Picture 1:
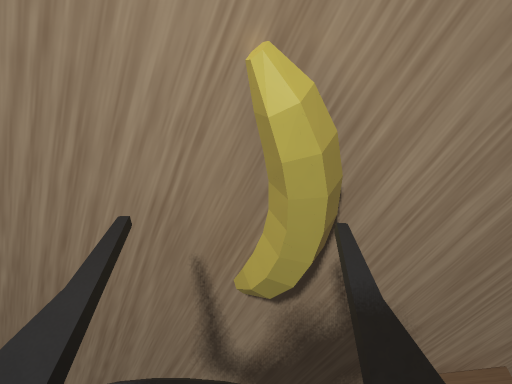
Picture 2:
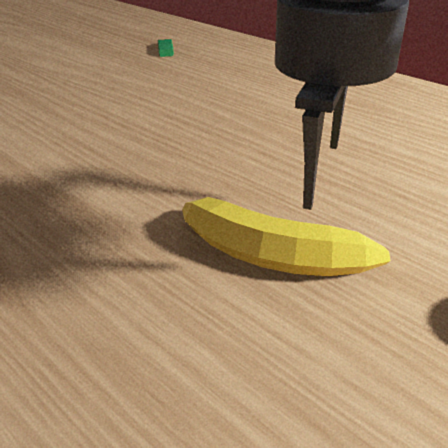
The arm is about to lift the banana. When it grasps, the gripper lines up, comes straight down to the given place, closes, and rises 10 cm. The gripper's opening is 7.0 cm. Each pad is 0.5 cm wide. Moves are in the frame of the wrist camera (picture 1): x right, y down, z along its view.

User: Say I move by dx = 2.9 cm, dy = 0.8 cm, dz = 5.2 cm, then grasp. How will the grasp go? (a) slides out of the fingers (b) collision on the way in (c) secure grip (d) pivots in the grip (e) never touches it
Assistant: c

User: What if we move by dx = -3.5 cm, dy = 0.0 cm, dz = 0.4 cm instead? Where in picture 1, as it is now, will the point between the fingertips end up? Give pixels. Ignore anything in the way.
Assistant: (135, 222)

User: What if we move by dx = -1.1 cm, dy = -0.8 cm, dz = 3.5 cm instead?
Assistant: (211, 199)

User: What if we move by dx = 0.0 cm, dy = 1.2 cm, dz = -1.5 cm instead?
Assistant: (229, 269)

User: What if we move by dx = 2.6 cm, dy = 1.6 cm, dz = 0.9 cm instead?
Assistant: (305, 264)
